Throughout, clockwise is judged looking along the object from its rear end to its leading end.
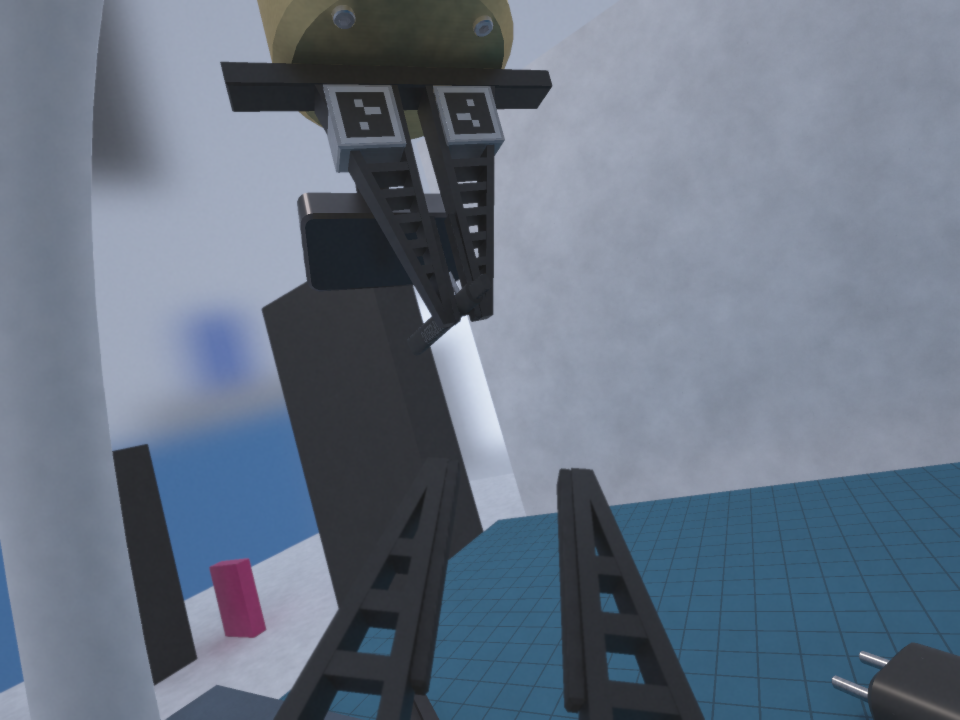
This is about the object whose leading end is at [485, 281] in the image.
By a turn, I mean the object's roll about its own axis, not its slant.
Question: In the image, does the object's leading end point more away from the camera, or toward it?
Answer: Toward
